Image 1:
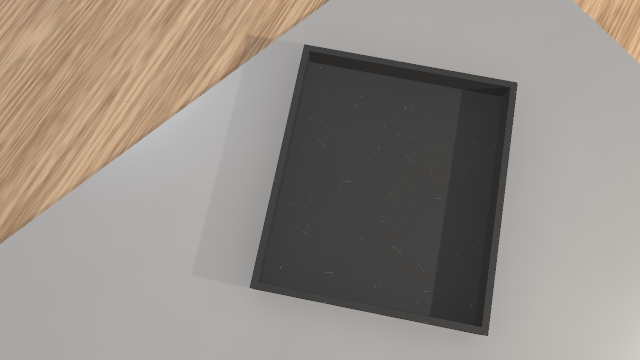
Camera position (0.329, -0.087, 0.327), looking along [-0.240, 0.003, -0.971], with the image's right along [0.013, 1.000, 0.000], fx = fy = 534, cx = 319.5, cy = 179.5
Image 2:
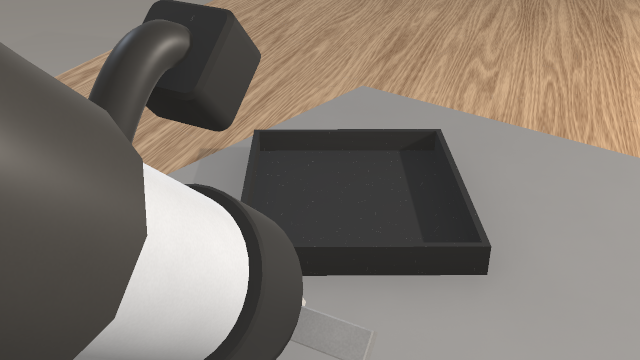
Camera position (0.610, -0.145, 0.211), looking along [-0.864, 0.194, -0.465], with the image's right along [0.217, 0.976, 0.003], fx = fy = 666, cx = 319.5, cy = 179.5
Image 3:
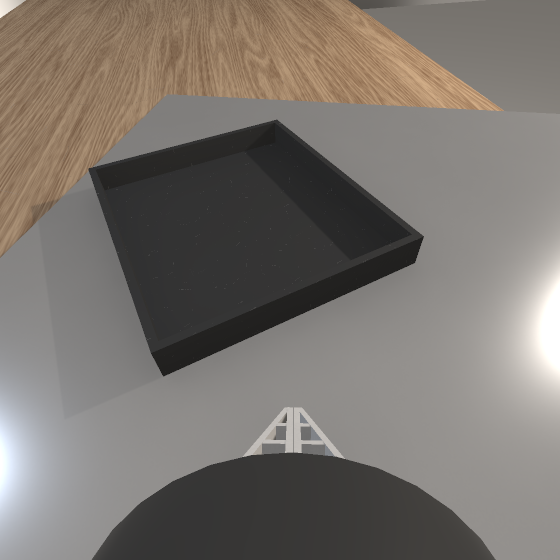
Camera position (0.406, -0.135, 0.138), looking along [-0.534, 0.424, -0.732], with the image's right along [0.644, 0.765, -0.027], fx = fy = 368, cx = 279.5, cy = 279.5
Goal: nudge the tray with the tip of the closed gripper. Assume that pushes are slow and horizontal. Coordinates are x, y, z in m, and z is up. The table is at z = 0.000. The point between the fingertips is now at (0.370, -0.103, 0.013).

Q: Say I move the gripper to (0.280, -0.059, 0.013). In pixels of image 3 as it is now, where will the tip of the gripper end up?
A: (242, 240)

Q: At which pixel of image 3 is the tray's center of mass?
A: (237, 217)

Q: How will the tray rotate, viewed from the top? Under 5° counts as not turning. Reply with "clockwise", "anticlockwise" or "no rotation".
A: no rotation

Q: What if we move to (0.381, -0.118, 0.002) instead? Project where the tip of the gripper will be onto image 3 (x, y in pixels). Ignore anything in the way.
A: (281, 497)

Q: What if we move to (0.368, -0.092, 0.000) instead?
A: (312, 418)

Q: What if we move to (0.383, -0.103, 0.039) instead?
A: (323, 427)
